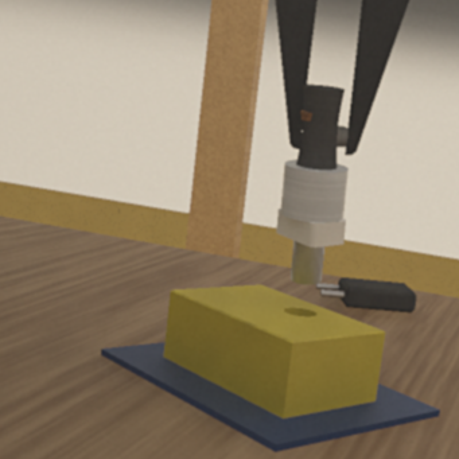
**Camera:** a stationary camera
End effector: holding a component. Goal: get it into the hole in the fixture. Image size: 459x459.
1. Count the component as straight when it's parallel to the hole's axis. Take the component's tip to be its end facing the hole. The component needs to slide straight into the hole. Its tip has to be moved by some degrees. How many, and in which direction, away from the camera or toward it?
6 degrees, toward the camera.

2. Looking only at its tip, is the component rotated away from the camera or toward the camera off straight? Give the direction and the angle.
Away from the camera, 6°

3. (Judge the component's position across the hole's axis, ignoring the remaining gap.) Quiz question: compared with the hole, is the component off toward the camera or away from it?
Away from it

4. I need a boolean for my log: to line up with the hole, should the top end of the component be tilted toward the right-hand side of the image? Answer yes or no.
yes
